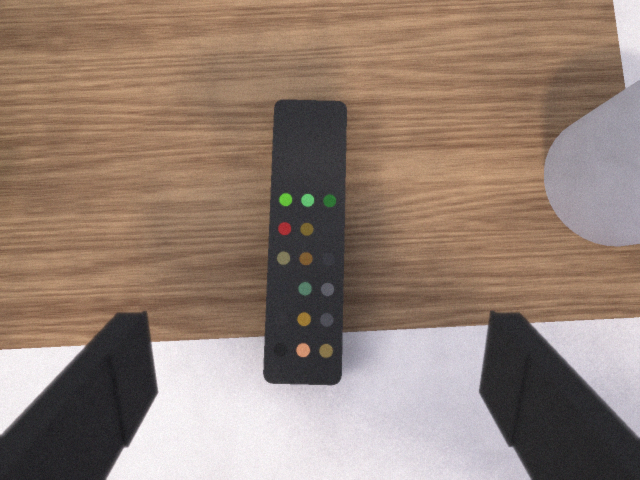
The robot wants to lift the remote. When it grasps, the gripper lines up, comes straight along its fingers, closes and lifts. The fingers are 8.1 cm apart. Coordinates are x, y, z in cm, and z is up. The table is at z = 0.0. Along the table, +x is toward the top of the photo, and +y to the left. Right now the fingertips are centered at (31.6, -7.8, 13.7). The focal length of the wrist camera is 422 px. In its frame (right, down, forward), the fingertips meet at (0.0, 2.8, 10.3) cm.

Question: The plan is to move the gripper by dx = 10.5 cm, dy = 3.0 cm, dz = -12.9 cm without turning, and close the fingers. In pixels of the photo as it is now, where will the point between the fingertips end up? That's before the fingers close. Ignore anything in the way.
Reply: (267, 134)

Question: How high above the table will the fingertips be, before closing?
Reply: 0.8 cm

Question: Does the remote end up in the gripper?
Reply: No

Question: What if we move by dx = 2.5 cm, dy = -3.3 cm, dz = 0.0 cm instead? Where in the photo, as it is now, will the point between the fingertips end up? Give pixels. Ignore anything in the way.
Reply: (449, 249)

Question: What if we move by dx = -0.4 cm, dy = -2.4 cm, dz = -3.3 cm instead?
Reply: (392, 349)

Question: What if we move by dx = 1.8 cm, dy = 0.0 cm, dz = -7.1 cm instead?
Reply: (318, 283)

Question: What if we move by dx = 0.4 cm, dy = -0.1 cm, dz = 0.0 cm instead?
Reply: (323, 335)
